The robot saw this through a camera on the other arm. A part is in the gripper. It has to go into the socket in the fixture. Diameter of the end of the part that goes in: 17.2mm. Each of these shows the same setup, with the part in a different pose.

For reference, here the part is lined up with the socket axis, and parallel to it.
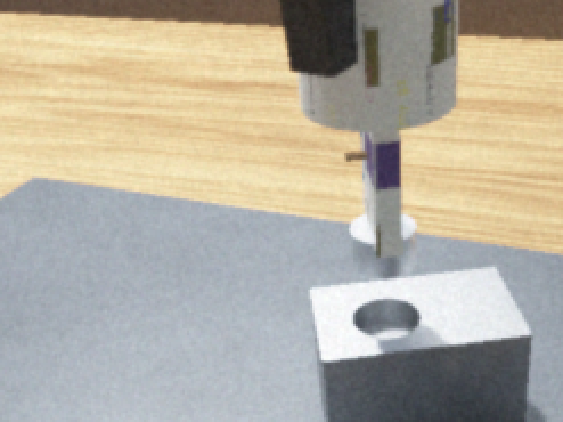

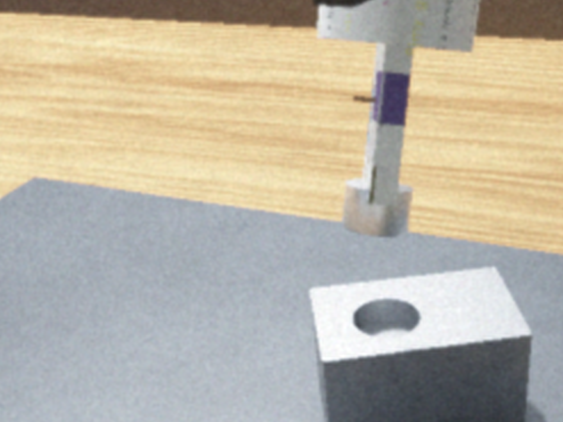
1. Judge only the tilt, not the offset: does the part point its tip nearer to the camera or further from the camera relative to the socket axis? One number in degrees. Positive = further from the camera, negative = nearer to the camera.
-17
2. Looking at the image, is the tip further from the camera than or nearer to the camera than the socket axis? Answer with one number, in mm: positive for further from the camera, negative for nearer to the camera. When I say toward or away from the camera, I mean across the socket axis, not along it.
-4.6

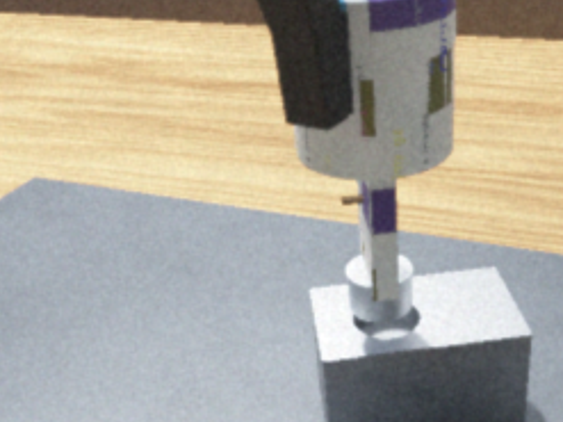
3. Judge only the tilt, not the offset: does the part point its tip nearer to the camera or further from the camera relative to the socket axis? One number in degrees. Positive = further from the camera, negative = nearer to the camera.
0
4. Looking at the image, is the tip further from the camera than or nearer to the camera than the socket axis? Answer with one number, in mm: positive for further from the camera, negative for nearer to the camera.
-6.8

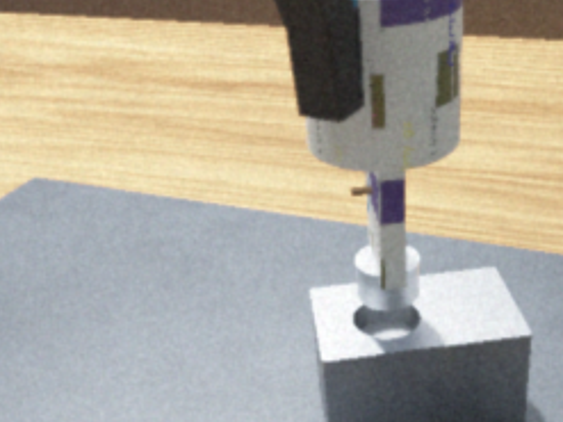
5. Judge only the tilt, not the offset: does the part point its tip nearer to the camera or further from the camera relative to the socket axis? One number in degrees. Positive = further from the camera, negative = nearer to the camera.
0
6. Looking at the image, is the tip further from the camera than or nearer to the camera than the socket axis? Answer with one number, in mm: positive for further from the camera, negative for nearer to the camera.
-0.5

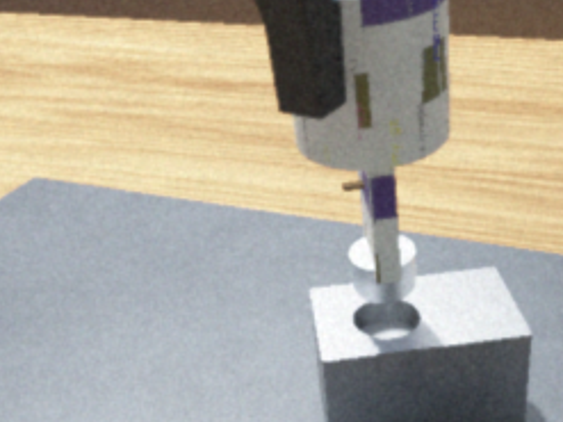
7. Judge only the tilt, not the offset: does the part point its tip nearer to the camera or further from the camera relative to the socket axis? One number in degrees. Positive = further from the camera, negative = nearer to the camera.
+3
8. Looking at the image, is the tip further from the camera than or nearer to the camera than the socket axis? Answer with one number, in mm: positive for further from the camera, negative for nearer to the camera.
-0.1

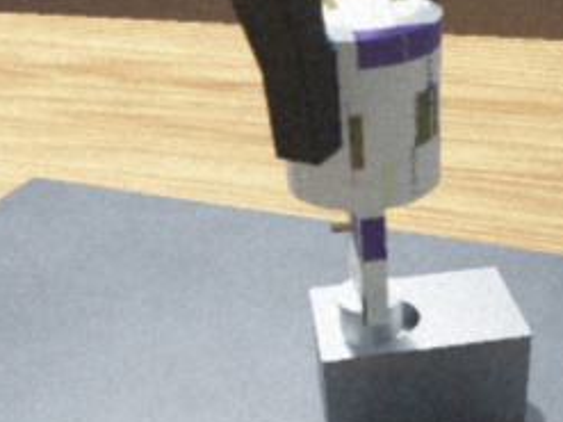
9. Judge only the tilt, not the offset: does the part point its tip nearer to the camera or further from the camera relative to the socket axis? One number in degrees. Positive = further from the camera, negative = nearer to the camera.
0
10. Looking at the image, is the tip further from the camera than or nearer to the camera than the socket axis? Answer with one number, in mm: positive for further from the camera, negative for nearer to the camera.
-7.5
